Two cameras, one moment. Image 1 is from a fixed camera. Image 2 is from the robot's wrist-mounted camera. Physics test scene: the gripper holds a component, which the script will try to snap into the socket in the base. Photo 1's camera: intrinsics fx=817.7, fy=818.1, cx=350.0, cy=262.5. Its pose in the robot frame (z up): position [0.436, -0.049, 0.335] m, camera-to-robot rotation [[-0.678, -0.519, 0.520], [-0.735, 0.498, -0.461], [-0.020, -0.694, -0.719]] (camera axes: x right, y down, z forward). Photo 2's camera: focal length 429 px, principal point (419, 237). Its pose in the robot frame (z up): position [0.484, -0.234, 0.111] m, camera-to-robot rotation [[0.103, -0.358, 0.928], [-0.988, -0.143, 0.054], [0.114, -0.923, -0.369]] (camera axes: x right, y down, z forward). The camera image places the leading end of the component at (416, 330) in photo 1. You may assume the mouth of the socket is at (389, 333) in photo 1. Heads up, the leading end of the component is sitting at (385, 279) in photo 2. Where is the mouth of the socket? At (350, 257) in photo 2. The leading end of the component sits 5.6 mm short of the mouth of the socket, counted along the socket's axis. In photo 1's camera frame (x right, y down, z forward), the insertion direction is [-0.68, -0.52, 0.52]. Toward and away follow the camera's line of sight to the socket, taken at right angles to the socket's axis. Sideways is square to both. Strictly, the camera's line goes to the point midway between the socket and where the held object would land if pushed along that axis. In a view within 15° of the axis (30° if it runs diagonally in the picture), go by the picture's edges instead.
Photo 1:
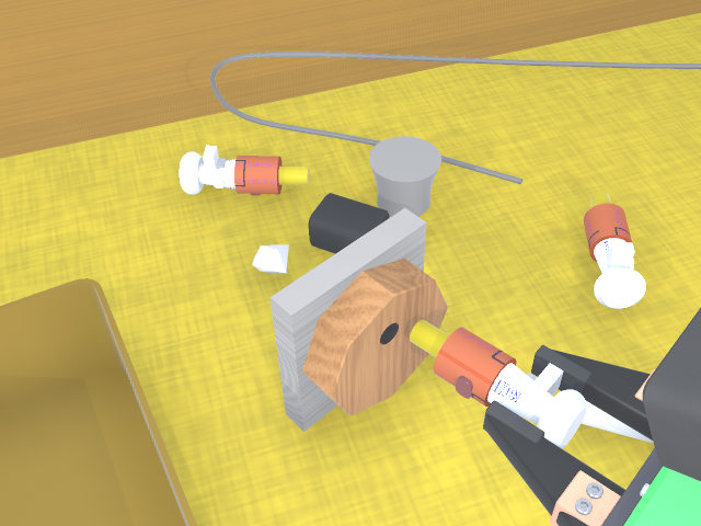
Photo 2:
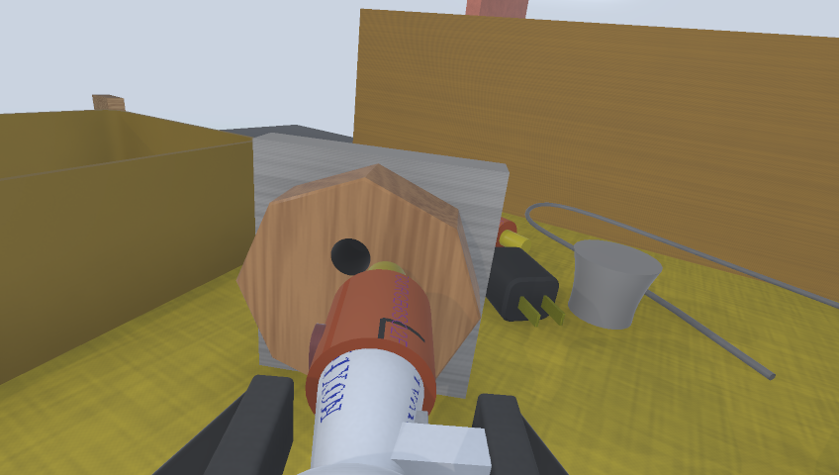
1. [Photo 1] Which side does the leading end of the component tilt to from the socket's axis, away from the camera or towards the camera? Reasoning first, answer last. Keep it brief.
Leading end at (416, 330)
50 mm back along its center line: (514, 391)
If it were straight, that would be at (505, 399)
The difference has a component of 2.2 px away from the camera
At about 0.75 px/mm, that's 2.2 / 0.75 = 2.9 mm
Its back end leans asin(2.9 / 50) = 3° that way, so its leading end points towards the camera
Answer: towards

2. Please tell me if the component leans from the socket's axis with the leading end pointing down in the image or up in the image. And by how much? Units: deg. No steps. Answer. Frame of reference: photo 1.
6° down

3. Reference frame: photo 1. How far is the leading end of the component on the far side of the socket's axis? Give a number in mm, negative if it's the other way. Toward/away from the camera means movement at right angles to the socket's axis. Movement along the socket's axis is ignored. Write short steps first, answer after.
Photo 1: leading end at (416, 330), socket at (389, 333)
Photo 2: leading end at (385, 279), socket at (350, 257)
Let g be the gap along the axis, d the offset away from photo 1's camera, and s the offset downward in photo 1
s ≈ -8.6 mm
In photo 1 it looks 8.4 mm out along the axis: 0.9 g + 0.44 d + 0.01 s = 8.4
In photo 2 it looks 11.1 mm across the axis (right is positive): 0.83 d - 0.55 s = 11.1
Solving: g = 5.7 mm, d = 7.7 mm
Answer: 7.7

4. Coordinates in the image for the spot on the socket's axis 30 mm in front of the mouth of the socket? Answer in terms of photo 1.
(440, 374)

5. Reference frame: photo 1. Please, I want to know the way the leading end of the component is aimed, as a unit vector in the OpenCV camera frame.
[-0.76, -0.46, 0.46]

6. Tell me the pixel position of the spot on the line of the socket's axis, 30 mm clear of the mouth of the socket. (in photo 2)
(315, 312)

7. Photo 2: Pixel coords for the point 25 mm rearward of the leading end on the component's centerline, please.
(378, 332)

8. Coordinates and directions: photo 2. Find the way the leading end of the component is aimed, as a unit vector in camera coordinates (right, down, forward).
[-0.01, -0.37, 0.93]

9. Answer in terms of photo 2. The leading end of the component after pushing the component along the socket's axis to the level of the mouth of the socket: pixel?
(389, 270)

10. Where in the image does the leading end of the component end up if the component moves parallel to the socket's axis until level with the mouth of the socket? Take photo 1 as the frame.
(407, 323)
